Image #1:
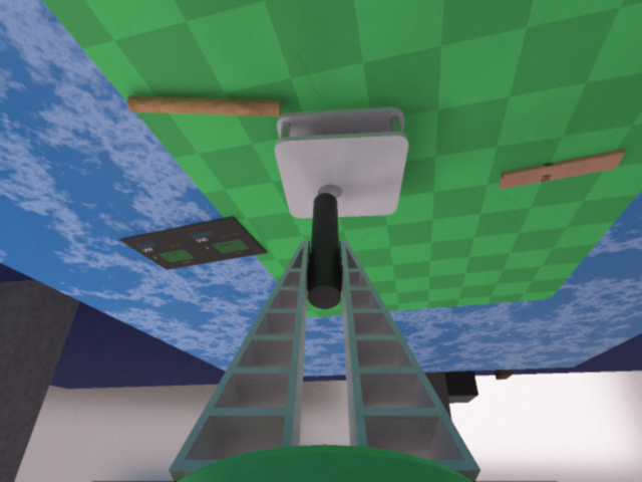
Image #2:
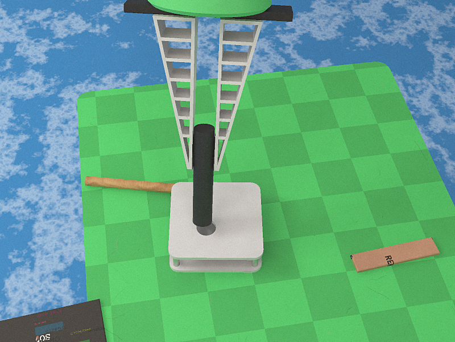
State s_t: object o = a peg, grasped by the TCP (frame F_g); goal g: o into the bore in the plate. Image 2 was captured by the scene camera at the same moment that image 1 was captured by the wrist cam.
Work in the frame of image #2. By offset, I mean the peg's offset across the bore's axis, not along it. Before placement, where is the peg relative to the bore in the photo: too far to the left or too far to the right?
It's too far to the left.

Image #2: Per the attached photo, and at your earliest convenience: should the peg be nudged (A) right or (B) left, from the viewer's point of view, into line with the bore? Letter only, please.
A

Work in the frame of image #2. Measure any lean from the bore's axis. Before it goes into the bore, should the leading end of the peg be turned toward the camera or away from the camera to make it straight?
away

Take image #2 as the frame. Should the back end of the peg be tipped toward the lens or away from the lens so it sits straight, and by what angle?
Toward the lens, 21°
